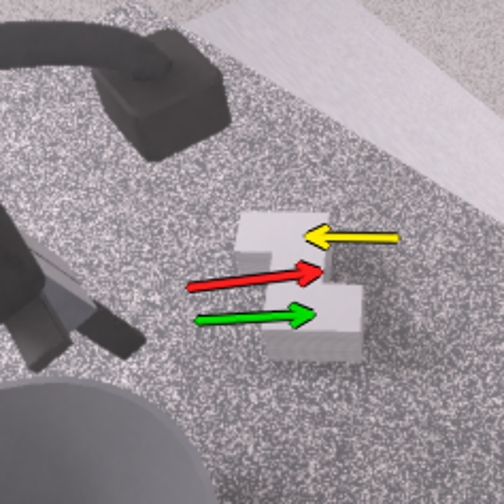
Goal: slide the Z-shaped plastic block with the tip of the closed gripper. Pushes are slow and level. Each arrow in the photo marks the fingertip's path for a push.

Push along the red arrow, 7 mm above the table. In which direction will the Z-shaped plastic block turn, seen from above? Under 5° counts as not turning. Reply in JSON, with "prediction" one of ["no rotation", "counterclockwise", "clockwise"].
{"prediction": "clockwise"}
